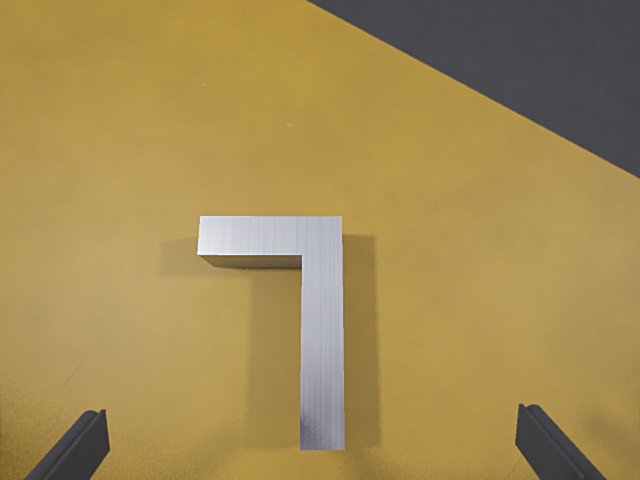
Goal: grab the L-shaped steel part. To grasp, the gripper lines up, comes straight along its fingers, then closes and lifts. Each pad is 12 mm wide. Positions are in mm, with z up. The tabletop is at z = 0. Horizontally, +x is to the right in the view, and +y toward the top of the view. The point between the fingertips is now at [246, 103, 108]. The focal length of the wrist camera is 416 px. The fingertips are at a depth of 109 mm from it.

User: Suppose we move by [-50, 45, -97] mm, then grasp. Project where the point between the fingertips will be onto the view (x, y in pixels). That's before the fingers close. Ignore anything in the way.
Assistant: [216, 294]

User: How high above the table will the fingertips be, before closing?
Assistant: 11 mm

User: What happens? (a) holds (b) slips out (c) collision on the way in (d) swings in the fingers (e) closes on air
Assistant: c

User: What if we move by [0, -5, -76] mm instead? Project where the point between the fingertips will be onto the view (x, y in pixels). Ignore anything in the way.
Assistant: [313, 403]

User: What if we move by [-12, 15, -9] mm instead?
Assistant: [272, 364]

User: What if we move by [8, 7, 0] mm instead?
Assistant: [342, 398]

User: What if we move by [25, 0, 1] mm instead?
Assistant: [411, 427]

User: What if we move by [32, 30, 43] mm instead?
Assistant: [493, 295]

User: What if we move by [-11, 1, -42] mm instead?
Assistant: [283, 399]
